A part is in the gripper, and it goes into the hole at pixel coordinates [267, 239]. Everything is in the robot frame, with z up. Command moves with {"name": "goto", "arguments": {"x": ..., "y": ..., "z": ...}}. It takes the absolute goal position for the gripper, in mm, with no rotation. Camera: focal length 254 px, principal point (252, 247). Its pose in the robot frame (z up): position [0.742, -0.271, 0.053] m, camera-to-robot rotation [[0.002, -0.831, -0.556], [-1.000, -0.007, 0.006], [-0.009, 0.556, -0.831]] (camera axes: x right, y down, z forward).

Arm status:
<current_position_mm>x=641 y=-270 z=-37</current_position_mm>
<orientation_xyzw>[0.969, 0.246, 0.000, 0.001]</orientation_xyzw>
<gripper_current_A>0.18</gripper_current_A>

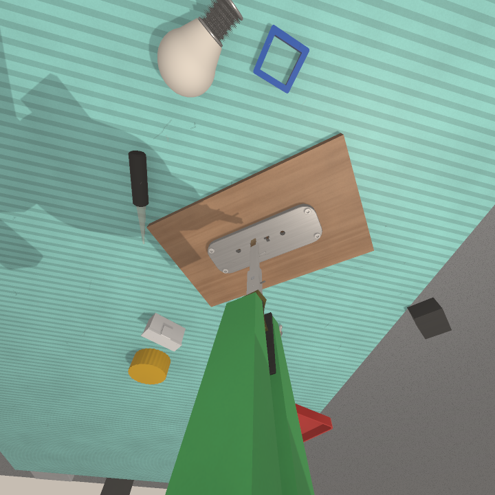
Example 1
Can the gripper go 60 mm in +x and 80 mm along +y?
{"name": "goto", "arguments": {"x": 701, "y": -190, "z": -37}}
